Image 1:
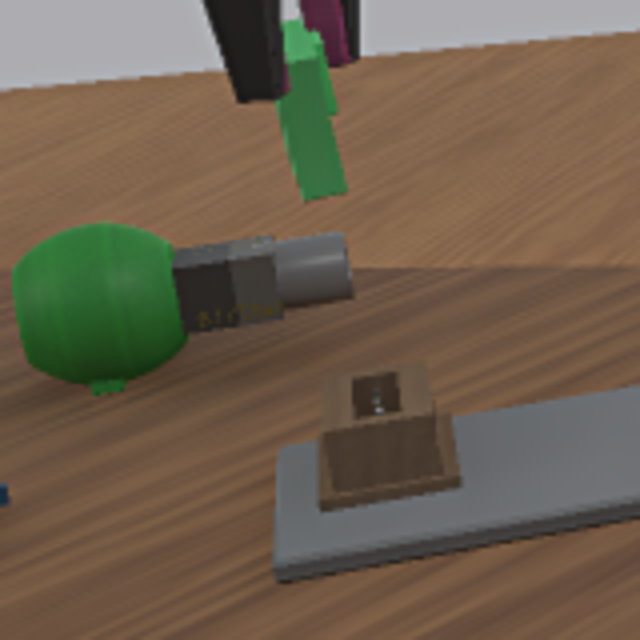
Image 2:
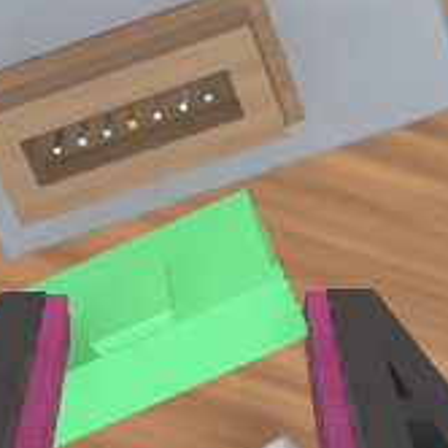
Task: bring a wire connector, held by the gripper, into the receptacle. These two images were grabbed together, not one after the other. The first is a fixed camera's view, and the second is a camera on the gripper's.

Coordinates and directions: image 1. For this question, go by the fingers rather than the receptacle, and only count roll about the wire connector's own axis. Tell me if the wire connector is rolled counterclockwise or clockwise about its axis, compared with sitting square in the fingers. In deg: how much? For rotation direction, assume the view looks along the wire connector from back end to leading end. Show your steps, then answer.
Across its leading end, its midline runs from [296, 181] to [339, 171]
Square in the fingers, that would run from [297, 178] to [338, 173]
So it's rolled about 24° counterclockwise
So: 24 deg counterclockwise

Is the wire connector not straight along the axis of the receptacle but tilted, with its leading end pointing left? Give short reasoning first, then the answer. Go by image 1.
Leading end at [317, 176]
10 mm back along its center line: [299, 102]
If it were straight, that would be at [303, 100]
The difference has a component of 4.4 px left
At about 8.2 px/mm, that's 4.4 / 8.2 = 0.5 mm
Its back end leans asin(0.5 / 10) = 3° that way, so its leading end points right
So: No

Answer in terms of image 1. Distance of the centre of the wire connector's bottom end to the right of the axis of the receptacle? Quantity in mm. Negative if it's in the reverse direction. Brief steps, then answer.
Leading end at [317, 176], receptacle at [376, 394]
Gap along the axis ≈ 29.9 mm
Pushed straight in, it lands at [358, 399]
Its miss has a component of 17.8 px left
Scale that way ≈ 8.0 px/mm
Offset = 17.8 / 8.0 = 2.2 mm
So: -2.2

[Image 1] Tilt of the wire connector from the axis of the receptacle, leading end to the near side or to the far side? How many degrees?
5 deg to the far side

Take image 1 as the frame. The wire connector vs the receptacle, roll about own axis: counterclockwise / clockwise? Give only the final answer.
Counterclockwise

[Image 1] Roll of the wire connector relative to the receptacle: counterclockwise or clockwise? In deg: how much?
4 deg counterclockwise

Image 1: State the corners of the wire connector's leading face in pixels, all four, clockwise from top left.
[288, 160], [330, 150], [348, 193], [304, 203]

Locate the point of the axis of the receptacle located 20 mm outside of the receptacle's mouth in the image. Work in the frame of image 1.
[349, 247]

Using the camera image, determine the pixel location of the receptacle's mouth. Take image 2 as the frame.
[131, 129]

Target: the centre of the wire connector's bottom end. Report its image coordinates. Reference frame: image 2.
[137, 265]

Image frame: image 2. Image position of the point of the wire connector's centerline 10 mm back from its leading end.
[145, 320]

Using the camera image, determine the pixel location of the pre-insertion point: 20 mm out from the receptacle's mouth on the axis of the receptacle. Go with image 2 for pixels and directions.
[124, 203]

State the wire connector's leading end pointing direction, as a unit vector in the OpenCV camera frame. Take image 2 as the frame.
[-0.12, -0.43, 0.90]

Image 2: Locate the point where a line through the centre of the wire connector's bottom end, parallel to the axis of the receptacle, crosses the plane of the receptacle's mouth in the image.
[146, 144]
